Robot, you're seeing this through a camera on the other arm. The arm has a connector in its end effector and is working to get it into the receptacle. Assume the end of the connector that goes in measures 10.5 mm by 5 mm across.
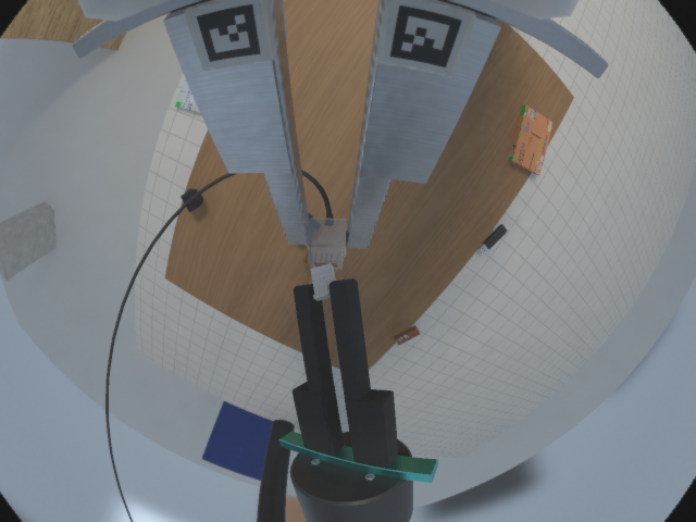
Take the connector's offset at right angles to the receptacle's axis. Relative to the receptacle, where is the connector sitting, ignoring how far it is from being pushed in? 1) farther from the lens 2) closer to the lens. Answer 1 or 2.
2

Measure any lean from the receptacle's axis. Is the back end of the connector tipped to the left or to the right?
right

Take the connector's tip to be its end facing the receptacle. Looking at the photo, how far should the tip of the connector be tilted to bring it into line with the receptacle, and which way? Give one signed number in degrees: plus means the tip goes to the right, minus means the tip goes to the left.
14.7°

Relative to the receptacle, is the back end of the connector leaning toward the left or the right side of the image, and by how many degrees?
Toward the right side, 14.7 degrees

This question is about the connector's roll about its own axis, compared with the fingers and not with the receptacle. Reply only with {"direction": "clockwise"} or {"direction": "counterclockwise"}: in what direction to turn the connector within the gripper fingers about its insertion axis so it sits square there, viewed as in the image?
{"direction": "counterclockwise"}

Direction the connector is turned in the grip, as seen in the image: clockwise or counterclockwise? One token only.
clockwise

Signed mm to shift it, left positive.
-1.9 mm

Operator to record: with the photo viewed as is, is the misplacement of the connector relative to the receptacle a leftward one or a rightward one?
Leftward
